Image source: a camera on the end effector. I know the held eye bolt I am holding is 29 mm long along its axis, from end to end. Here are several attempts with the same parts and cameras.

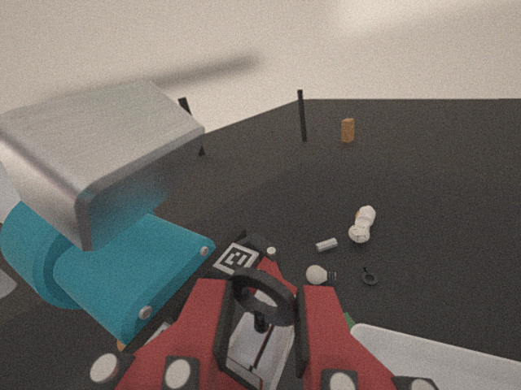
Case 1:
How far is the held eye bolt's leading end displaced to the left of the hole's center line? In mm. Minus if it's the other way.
0

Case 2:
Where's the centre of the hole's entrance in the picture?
(261,325)

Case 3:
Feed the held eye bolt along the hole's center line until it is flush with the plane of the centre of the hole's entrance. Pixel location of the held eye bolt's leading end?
(261,325)

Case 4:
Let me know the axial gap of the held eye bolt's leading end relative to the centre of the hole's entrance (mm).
0 mm

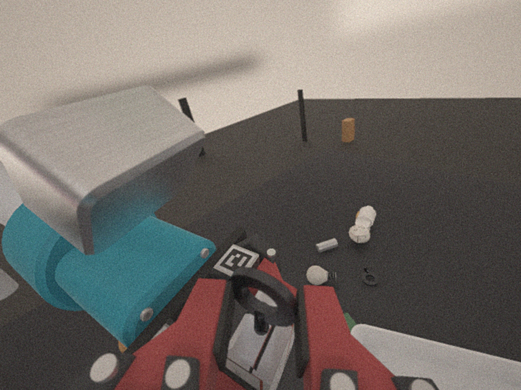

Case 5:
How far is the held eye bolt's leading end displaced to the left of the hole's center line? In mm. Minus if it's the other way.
0

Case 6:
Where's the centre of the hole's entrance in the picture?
(261,326)

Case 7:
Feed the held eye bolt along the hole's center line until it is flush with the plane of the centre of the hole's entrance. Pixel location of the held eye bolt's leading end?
(261,326)

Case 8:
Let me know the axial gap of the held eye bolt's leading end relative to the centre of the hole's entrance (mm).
1 mm

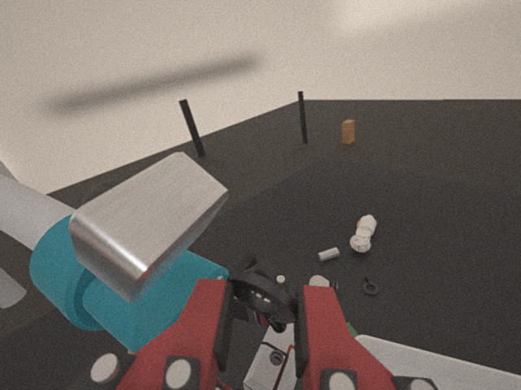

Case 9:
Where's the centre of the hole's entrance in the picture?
(276,357)

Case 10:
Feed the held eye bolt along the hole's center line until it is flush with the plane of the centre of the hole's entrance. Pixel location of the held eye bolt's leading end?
(276,350)

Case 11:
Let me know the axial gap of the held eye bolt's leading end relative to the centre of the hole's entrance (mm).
22 mm

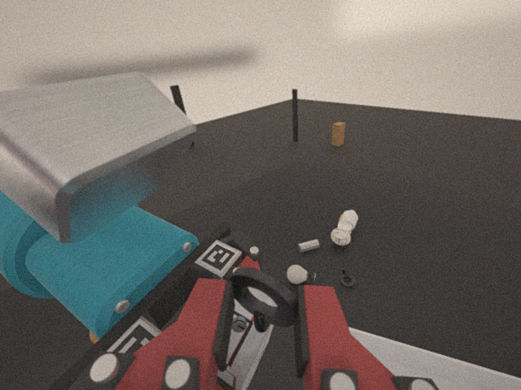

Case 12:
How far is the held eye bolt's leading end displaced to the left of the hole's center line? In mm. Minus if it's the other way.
-7

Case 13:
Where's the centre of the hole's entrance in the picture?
(239,324)

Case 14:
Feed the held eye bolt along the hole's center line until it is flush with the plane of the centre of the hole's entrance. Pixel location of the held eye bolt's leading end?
(260,327)

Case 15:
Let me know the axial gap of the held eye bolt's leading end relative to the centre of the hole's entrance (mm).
2 mm

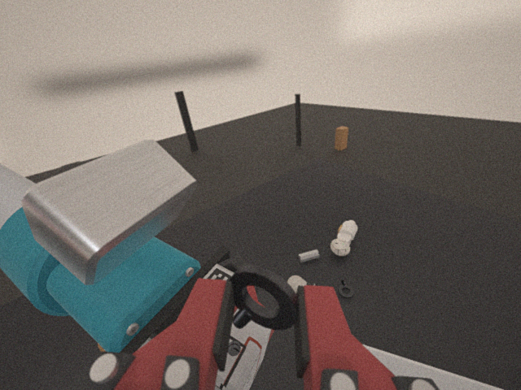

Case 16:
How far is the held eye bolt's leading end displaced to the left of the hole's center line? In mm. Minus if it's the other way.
-1

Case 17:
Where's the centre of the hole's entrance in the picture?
(234,348)

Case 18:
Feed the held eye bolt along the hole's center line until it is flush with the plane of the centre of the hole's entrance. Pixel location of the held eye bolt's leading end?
(237,346)

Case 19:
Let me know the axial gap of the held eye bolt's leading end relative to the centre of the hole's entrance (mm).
22 mm

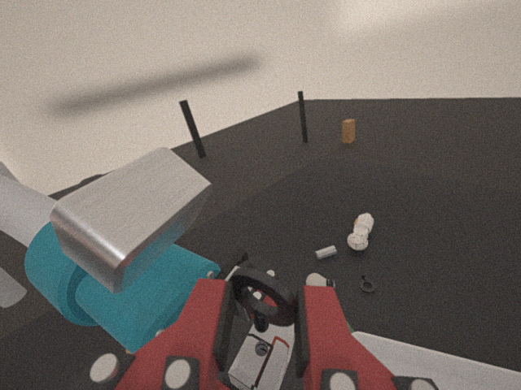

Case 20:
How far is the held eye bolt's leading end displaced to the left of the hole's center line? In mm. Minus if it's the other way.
0

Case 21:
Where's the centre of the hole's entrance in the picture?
(261,348)

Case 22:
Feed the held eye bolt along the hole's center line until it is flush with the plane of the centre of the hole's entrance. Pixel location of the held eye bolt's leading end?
(261,348)

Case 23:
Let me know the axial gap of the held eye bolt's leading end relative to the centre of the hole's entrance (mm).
20 mm
